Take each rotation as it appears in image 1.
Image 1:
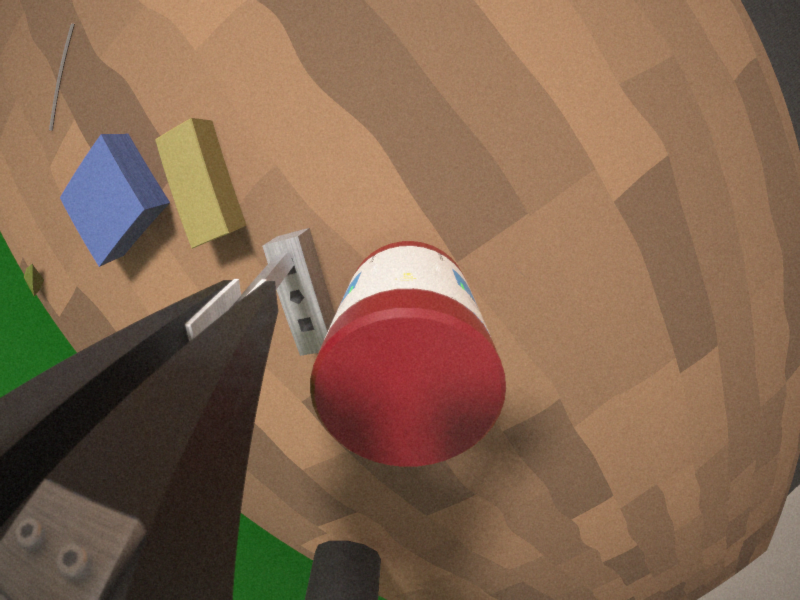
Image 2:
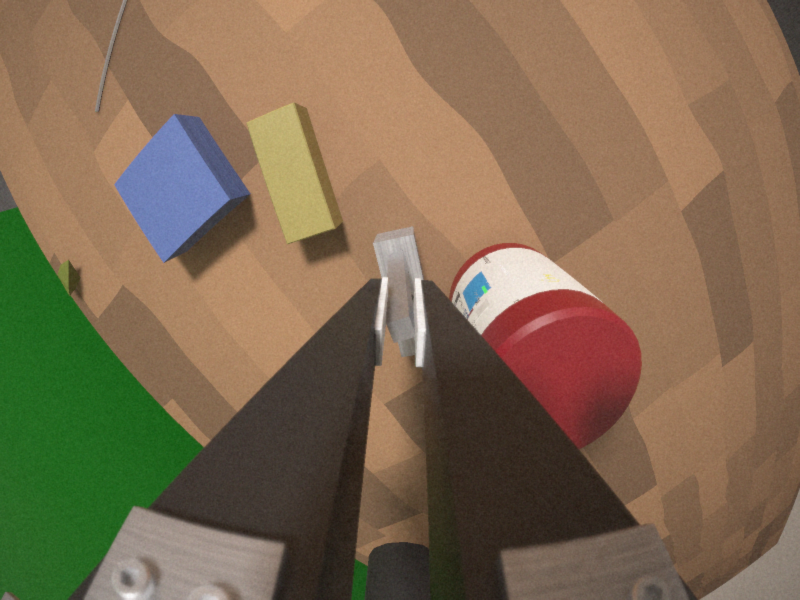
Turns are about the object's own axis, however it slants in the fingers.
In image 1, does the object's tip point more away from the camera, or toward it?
Away
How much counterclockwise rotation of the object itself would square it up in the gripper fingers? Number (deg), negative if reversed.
-20
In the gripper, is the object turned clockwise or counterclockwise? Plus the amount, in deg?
20° counterclockwise
